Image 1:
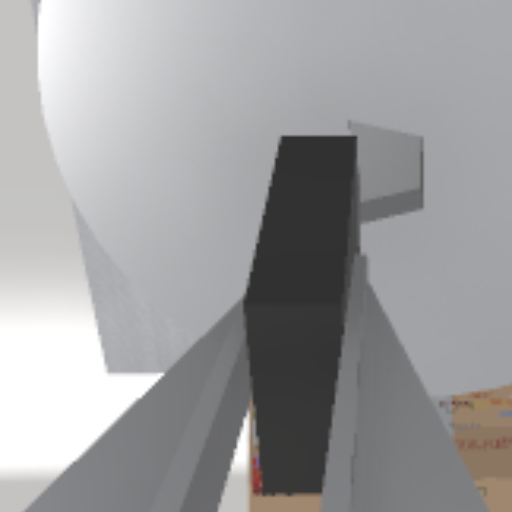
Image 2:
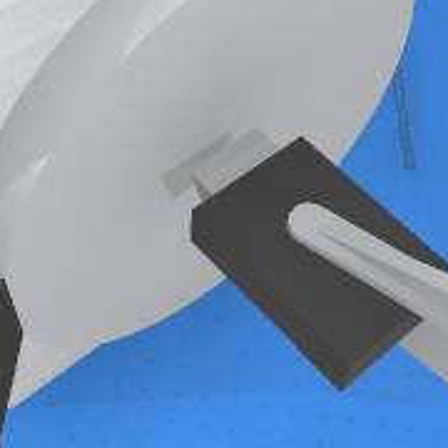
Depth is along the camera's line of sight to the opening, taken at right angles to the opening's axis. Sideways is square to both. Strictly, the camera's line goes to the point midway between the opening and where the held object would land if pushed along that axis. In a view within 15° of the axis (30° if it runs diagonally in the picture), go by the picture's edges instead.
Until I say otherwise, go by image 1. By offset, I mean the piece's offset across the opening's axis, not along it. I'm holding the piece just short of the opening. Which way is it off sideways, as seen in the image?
Left.

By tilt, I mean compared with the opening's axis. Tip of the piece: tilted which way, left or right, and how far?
2° to the right
